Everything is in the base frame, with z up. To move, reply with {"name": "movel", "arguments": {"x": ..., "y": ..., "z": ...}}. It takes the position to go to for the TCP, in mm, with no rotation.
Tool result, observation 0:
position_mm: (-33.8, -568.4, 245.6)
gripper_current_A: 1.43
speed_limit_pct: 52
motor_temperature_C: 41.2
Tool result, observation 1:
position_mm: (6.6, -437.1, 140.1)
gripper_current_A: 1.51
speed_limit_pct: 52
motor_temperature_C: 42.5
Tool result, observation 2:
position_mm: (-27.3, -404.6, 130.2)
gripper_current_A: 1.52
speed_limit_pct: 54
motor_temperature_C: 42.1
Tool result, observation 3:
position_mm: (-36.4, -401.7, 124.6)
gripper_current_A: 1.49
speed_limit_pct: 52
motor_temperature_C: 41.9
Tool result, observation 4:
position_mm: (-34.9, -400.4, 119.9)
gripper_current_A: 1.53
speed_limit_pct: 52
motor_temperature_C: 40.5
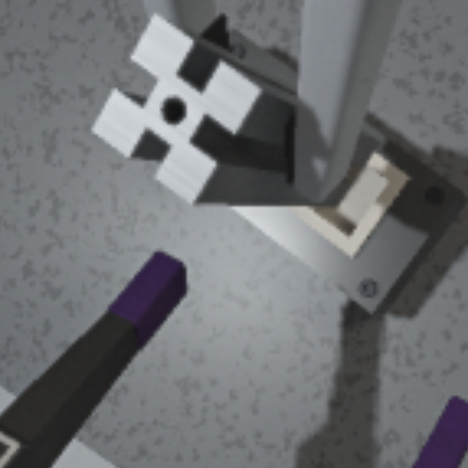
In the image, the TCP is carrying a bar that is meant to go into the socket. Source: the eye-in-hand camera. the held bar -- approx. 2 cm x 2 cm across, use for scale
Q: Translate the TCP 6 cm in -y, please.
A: {"name": "movel", "arguments": {"x": -34.9, "y": -460.4, "z": 119.9}}
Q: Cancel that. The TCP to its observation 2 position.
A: {"name": "movel", "arguments": {"x": -27.3, "y": -404.6, "z": 130.2}}
